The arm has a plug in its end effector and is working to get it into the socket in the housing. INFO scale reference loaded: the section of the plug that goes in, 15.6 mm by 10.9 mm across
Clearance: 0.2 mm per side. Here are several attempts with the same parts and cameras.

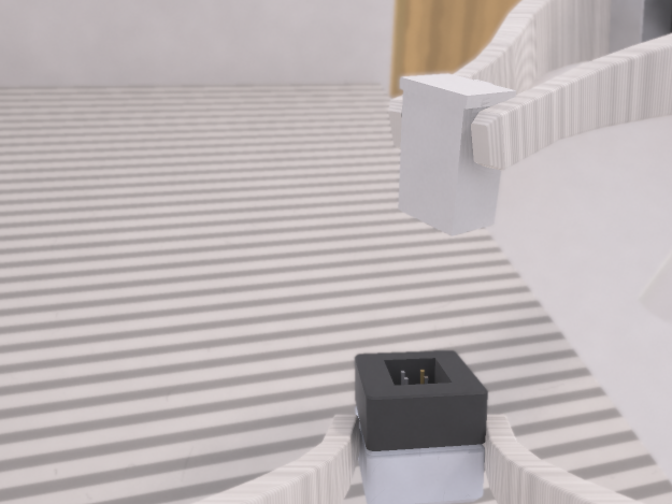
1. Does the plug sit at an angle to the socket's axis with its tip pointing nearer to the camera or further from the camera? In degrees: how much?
16° further
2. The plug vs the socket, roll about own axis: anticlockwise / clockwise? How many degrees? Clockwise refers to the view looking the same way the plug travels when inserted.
30° anticlockwise
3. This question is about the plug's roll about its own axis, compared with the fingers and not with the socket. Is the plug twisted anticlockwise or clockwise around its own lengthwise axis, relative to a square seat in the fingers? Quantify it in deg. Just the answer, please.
4° clockwise
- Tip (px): (445, 218)
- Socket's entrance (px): (416, 370)

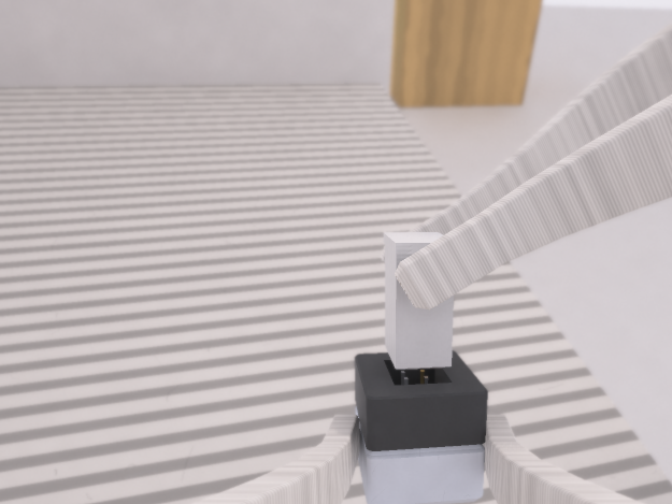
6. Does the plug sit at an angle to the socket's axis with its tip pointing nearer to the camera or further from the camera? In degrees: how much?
0°
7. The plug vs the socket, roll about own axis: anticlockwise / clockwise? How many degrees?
0°
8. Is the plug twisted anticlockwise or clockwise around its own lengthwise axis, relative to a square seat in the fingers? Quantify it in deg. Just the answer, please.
0°
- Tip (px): (416, 357)
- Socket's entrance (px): (416, 370)

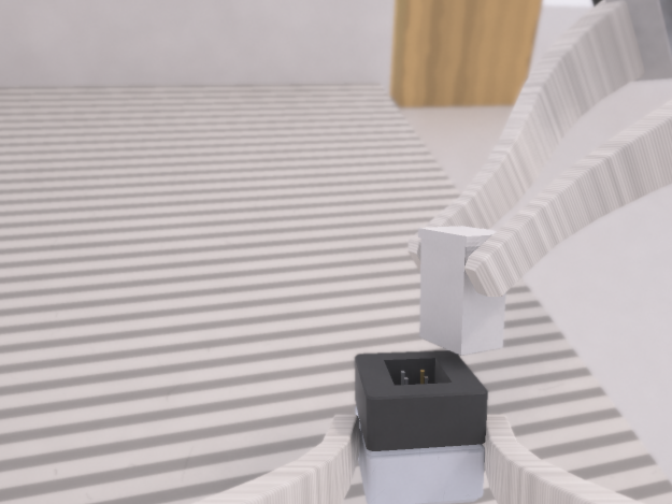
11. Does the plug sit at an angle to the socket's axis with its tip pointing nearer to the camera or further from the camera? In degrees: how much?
0°
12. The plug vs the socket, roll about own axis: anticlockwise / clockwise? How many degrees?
22° anticlockwise
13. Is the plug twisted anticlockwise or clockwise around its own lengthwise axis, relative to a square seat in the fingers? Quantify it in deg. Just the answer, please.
0°
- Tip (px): (460, 343)
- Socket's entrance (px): (416, 370)

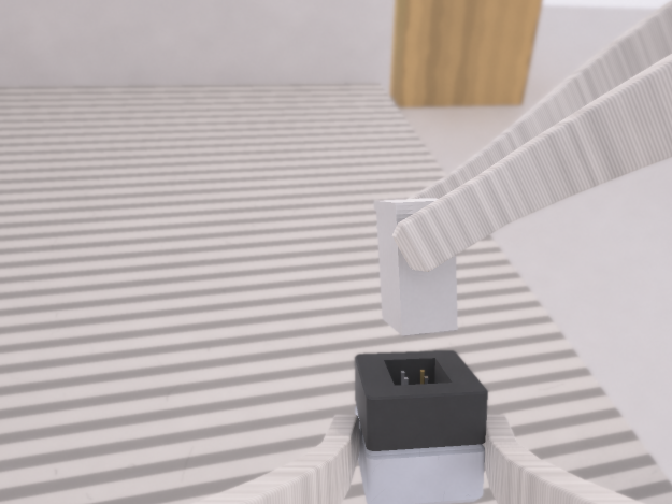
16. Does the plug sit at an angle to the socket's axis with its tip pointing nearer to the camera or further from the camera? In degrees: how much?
1° nearer
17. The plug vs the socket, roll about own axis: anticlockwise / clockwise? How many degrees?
6° anticlockwise
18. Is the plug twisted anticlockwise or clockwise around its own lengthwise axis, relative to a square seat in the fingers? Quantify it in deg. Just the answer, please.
5° anticlockwise
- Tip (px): (418, 325)
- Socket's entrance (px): (416, 370)

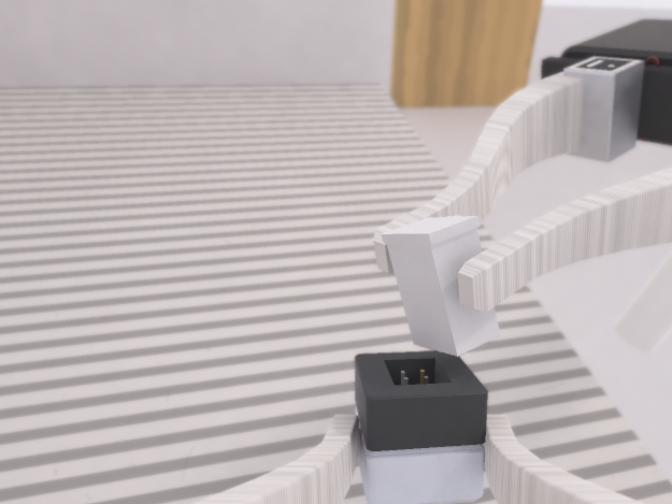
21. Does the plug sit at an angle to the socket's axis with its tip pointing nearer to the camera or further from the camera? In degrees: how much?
3° further
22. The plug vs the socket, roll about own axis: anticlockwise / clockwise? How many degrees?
23° anticlockwise
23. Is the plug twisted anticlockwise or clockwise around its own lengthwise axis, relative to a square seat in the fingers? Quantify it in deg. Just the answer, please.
9° clockwise
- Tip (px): (456, 341)
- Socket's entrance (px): (416, 370)
